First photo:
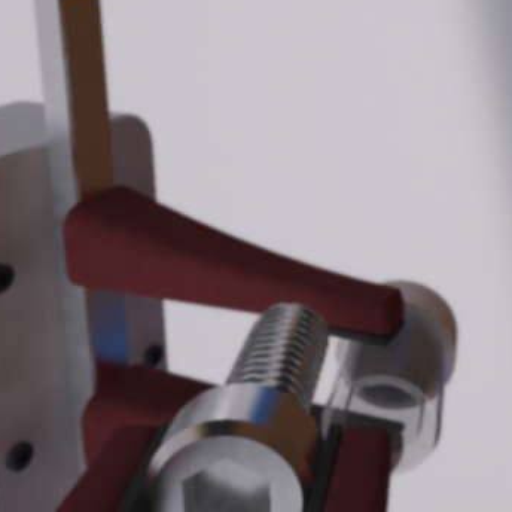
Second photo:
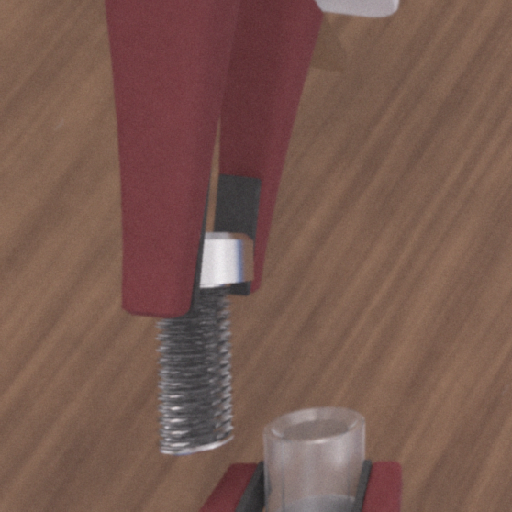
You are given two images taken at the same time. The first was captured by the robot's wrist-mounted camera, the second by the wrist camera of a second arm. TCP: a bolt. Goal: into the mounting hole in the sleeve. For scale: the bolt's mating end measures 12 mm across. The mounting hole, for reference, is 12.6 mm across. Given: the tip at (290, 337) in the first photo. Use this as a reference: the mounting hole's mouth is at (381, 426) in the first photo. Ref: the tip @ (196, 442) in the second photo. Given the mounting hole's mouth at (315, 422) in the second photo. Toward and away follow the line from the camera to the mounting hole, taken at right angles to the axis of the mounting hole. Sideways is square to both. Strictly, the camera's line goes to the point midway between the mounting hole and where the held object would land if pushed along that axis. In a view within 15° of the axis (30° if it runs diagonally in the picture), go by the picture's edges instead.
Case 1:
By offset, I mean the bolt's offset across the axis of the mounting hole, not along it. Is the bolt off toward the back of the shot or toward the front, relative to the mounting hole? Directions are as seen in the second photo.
Toward the front
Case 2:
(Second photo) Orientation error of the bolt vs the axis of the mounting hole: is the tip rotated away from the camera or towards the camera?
towards
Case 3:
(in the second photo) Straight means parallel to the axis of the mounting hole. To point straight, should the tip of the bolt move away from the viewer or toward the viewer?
away
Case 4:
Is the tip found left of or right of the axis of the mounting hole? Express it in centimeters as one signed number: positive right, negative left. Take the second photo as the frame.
-2.0
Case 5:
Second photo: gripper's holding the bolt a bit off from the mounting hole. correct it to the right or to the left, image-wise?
to the right
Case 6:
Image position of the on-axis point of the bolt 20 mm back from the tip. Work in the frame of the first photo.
(259, 418)
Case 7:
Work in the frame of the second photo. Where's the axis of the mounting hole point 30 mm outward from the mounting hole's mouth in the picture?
(313, 269)
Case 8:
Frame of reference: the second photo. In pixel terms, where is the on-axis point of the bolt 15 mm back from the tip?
(195, 353)
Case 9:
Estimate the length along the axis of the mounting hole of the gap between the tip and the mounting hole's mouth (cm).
0.2
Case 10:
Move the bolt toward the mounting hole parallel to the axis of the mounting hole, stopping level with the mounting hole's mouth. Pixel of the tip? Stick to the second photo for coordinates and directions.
(196, 453)
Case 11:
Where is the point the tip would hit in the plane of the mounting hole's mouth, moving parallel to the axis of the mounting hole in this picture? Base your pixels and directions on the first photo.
(293, 331)
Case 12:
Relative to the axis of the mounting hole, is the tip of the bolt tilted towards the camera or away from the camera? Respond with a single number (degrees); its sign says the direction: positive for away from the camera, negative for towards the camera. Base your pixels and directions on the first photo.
1
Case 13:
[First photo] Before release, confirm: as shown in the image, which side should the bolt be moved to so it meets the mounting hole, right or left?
Right
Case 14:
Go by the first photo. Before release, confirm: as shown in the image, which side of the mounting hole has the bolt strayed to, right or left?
Left
